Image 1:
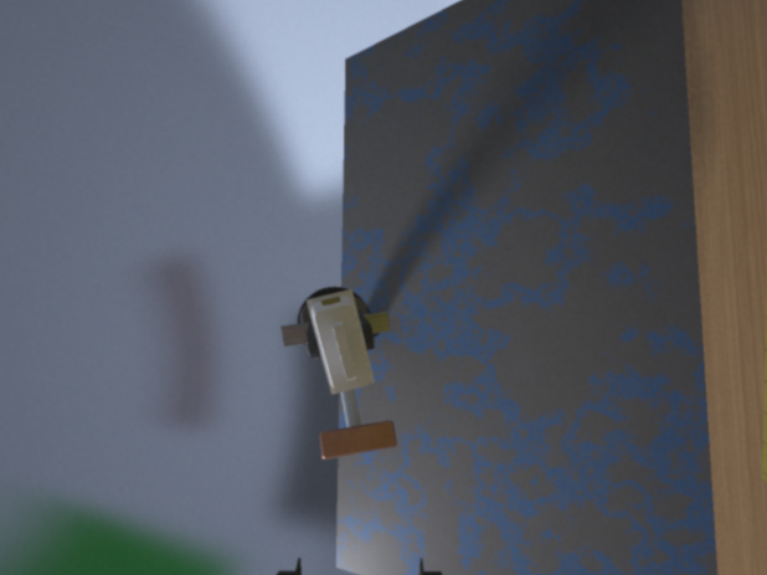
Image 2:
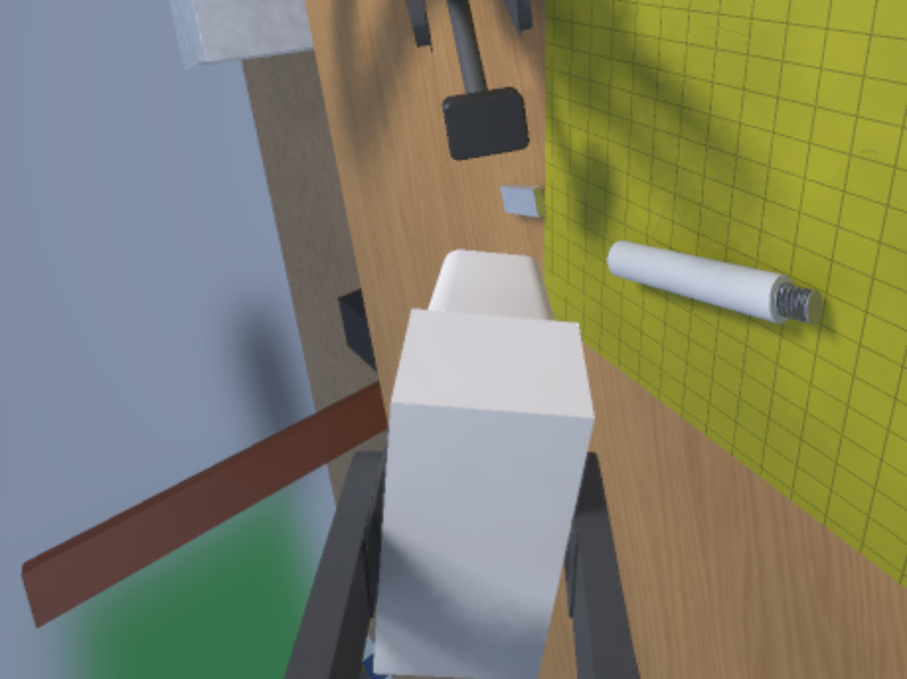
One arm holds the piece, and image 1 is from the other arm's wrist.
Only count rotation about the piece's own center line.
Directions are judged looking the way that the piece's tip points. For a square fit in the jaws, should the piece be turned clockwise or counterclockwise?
counterclockwise
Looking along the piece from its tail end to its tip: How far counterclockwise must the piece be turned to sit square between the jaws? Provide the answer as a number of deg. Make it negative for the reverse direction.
+6
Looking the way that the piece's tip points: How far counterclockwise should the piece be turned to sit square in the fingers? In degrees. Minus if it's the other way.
+6
